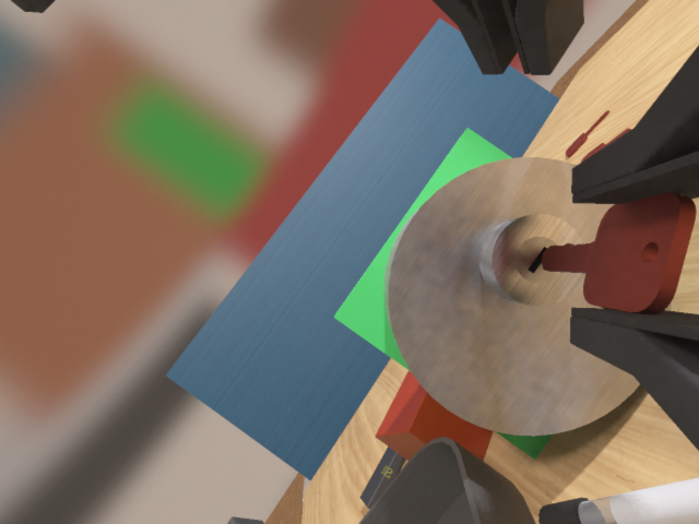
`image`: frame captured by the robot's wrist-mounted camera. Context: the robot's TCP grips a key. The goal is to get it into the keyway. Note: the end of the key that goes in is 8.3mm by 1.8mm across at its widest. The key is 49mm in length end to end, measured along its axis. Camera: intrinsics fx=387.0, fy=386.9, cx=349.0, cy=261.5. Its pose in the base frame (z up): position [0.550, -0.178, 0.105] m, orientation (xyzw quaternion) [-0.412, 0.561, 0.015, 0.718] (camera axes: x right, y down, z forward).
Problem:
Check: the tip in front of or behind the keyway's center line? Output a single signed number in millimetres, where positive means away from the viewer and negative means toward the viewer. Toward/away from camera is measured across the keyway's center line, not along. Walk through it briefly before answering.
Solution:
Tip at (545, 257), keyway at (538, 260)
Gap along the axis ≈ 0.8 mm
Pushed straight in, it lands at (544, 257)
Its miss has a component of 5.2 px away from the viewer
Scale that way ≈ 3.35 px/mm
Offset = 5.2 / 3.35 = 1.6 mm
Answer: 1.6

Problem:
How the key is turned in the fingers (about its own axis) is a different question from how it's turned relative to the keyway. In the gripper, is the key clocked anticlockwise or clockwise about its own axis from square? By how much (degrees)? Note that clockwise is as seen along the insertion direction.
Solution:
13° clockwise

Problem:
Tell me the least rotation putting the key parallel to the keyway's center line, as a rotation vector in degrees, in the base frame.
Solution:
[0, 0, 0]

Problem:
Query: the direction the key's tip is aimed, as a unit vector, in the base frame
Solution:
[0.81, 0.59, 0.00]

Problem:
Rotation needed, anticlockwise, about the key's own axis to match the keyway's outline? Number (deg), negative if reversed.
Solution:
-20

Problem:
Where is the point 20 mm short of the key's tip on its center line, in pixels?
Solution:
(582, 256)

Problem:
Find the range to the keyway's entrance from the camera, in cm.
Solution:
13.1 cm

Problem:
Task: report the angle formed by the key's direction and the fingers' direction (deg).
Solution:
2

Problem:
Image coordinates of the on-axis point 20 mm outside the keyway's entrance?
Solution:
(574, 259)

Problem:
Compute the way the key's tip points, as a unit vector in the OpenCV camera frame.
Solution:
[0.04, 0.00, 1.00]

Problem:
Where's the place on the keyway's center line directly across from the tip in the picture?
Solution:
(540, 260)
